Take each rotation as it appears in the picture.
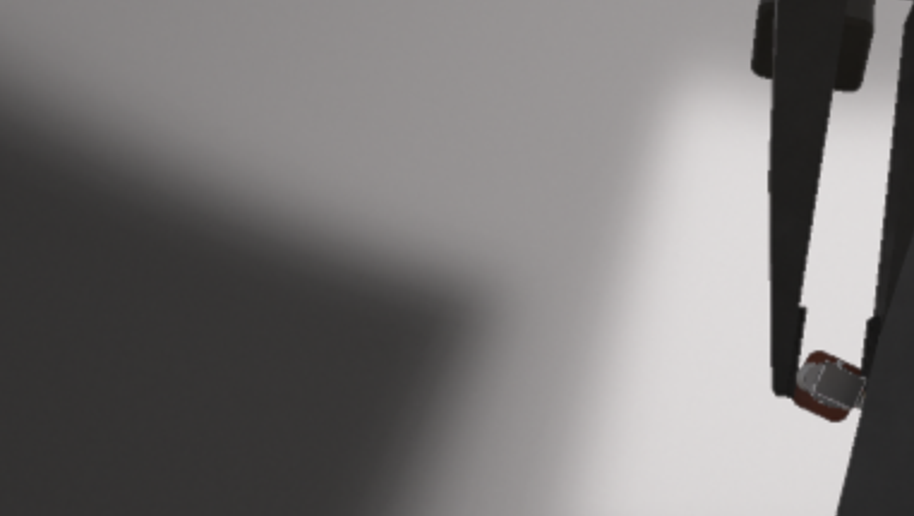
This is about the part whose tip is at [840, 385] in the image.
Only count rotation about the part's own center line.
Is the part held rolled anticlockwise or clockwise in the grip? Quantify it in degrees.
17° clockwise

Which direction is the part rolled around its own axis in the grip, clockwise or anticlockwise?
Clockwise
